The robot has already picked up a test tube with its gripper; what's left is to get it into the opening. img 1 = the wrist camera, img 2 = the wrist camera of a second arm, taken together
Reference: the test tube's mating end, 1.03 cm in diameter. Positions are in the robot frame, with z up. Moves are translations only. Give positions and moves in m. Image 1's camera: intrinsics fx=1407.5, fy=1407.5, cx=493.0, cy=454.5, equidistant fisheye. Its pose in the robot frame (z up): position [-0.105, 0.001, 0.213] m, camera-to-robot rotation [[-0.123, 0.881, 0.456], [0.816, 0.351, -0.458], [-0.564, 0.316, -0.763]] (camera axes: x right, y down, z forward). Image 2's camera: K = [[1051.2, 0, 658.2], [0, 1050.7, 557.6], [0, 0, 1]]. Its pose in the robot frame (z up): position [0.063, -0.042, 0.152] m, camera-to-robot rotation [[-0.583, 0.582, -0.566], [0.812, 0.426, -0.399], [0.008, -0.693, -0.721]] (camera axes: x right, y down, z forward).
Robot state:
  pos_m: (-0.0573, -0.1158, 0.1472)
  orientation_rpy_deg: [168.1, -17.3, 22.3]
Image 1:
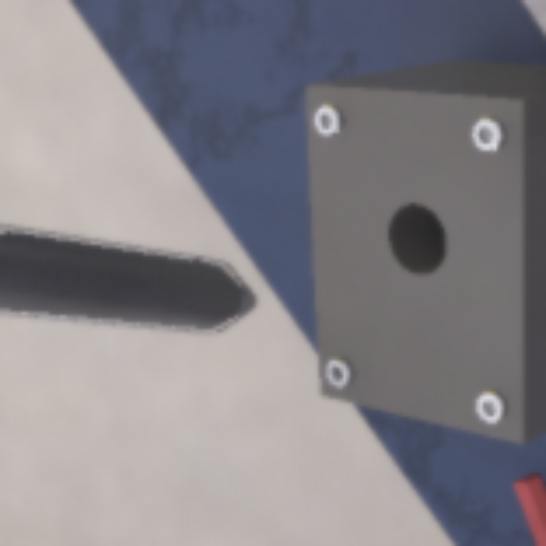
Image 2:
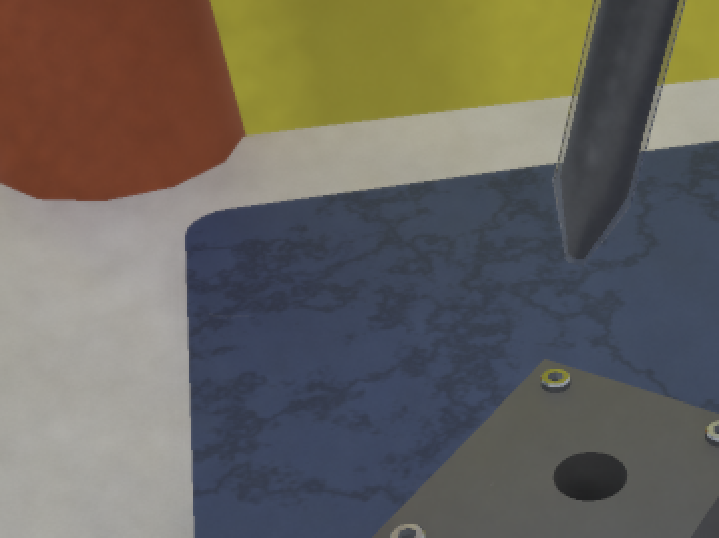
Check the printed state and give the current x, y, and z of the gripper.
(-0.0573, -0.1158, 0.1472)
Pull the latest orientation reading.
[168.1, -17.3, 22.3]
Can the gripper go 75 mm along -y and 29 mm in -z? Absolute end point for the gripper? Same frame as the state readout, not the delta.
(-0.0573, -0.1908, 0.1182)
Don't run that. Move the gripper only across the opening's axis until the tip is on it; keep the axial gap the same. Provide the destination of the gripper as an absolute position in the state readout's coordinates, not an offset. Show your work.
Now at (-0.0573, -0.1158, 0.1472)
Move by (-0.0009, -0.0001, 0.0000)
x: -0.0573 - 0.0009 = -0.0582
y: -0.1158 - 0.0001 = -0.1159
z: 0.1472 + 0.0000 = 0.1472
=> (-0.0582, -0.1159, 0.1472)
